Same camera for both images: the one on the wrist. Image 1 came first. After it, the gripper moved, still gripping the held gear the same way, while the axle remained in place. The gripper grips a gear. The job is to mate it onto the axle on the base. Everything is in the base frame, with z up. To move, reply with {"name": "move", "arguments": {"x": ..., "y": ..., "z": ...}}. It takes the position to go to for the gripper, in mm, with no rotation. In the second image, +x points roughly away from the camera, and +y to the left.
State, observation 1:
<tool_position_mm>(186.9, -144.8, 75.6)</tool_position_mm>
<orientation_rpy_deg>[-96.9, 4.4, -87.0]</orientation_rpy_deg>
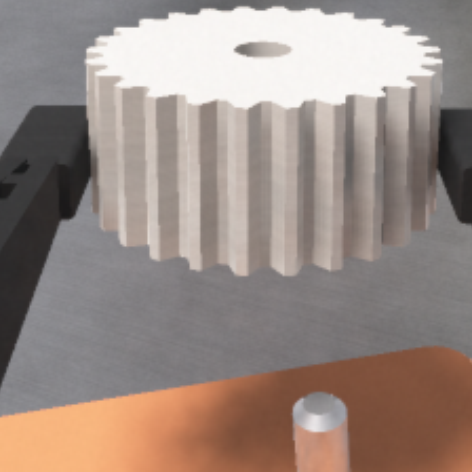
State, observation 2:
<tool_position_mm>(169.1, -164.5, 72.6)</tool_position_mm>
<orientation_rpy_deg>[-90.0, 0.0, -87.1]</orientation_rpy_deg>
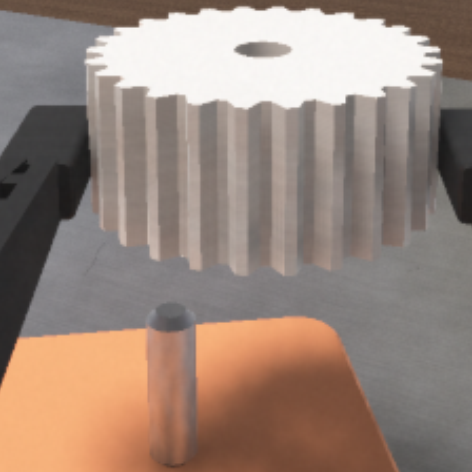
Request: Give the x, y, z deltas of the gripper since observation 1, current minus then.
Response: (-17.8, -19.7, -3.0)
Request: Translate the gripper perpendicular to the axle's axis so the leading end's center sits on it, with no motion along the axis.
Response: {"name": "move", "arguments": {"x": 168.7, "y": -151.1, "z": 72.6}}
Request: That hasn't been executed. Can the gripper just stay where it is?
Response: {"name": "move", "arguments": {"x": 169.1, "y": -164.5, "z": 72.6}}
